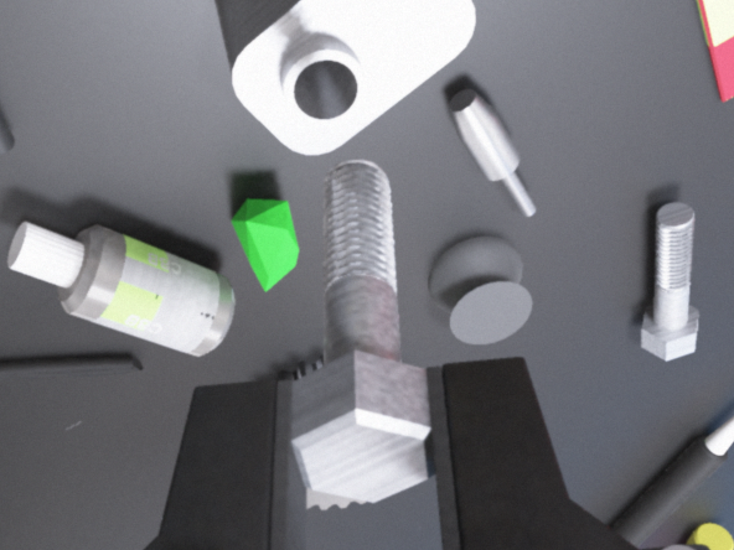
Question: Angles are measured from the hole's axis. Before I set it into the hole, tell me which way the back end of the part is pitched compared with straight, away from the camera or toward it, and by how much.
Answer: Toward the camera by 2°
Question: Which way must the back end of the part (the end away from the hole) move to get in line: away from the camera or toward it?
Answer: Away from the camera
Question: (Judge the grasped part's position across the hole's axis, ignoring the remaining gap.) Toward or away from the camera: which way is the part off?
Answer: Away from the camera
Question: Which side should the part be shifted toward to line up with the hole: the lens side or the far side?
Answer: the lens side
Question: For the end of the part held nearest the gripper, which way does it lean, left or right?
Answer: left
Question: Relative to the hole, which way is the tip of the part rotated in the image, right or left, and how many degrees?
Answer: Right, 10 degrees
